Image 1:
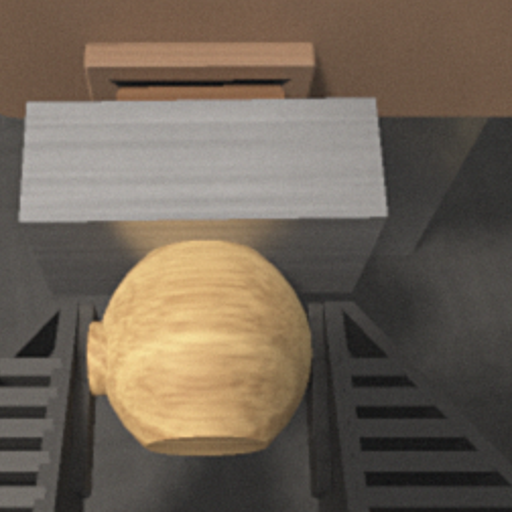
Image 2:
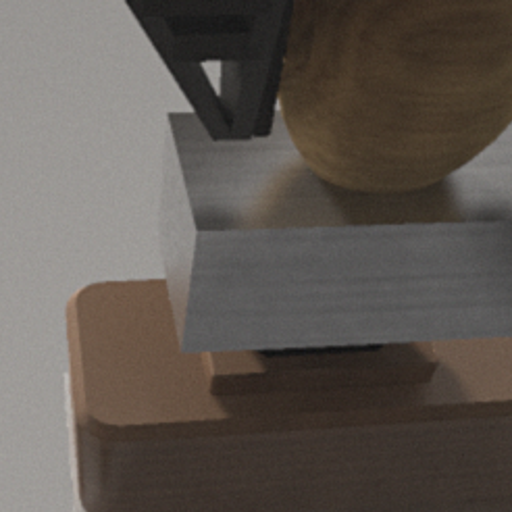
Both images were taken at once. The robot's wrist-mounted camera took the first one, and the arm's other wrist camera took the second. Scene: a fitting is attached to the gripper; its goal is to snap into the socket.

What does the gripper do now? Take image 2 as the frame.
It's lined up and straight, so guide it straight in.
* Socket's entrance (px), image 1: (200, 93)
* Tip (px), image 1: (200, 97)
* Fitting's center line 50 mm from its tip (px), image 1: (206, 443)
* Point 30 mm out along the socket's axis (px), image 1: (201, 286)
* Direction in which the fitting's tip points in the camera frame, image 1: [-0.02, -0.95, 0.30]
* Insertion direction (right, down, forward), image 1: [-0.01, -0.95, 0.31]
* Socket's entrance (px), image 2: (318, 339)
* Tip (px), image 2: (319, 335)
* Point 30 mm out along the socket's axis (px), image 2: (382, 127)
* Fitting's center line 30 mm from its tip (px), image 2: (388, 122)
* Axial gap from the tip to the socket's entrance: 0.1 cm
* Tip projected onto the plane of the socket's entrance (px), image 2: (318, 339)
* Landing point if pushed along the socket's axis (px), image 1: (200, 93)
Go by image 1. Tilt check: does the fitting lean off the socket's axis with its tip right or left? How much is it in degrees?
Left, 1°
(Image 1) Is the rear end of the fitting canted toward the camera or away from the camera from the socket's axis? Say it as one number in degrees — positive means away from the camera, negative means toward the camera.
1
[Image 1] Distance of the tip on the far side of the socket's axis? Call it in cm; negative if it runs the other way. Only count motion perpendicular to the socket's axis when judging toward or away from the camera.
0.0
